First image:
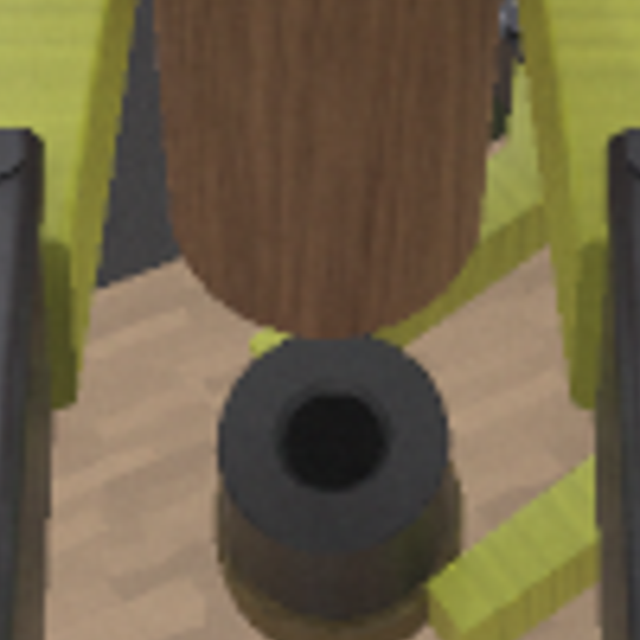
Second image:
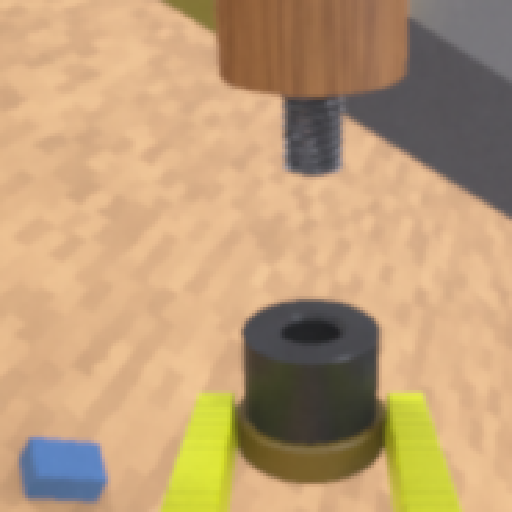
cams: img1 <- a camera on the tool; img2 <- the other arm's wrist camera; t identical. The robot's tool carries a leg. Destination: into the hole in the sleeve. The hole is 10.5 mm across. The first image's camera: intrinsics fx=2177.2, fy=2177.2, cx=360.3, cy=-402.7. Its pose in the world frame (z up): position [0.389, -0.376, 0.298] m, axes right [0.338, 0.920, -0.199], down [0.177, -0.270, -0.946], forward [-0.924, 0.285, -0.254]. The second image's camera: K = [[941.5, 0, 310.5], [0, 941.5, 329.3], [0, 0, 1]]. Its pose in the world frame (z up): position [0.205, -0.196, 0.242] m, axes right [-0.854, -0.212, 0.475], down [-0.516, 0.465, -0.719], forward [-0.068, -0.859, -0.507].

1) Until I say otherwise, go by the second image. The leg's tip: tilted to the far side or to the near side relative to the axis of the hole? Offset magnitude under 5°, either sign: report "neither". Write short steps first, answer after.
If it were straight, the leg would be seen about 73° from end-on
It's seen about 70° from end-on
Its rear end leans 73 - 70 = 3° to the near side, so its tip points to the far side
Final answer: neither
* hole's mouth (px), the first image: (332, 435)
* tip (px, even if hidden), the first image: (326, 283)
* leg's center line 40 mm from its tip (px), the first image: (327, 28)
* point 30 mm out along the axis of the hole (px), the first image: (321, 286)
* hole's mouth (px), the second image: (311, 327)
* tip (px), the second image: (313, 167)
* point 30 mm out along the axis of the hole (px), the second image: (311, 161)
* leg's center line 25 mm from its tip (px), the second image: (311, 4)
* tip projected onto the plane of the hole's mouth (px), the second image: (313, 329)
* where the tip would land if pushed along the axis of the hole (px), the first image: (337, 428)
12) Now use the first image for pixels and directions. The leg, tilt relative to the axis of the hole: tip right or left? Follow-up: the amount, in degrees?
left, 2°
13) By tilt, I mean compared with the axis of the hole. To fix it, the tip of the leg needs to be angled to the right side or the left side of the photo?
It needs to be angled to the right side.
